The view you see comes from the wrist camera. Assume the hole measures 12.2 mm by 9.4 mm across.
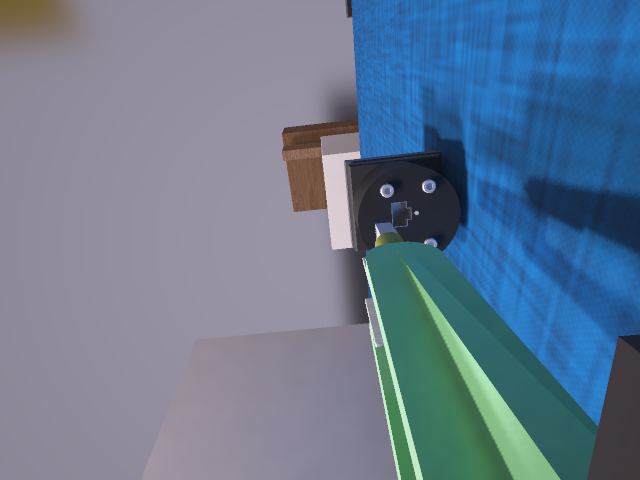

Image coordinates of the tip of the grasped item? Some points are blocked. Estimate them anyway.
(383, 235)

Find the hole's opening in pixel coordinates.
(399, 214)

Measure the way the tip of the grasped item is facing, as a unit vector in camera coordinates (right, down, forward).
[0.00, -0.35, 0.94]

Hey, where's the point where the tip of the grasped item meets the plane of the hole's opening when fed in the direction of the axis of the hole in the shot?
(375, 221)

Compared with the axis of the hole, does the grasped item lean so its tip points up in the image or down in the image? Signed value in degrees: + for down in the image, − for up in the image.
-4

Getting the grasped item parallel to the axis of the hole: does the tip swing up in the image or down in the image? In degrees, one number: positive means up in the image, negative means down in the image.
-4

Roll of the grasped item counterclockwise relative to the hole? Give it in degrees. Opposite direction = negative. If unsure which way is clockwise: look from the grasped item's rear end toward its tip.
-1

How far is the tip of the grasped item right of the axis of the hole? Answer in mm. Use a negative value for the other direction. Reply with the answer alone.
-12.2

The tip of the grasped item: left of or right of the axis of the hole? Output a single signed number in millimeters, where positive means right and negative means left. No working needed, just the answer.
-12.2

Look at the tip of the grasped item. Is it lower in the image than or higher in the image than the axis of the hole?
Lower

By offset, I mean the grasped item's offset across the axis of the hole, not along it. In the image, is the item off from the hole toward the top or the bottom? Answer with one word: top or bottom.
bottom
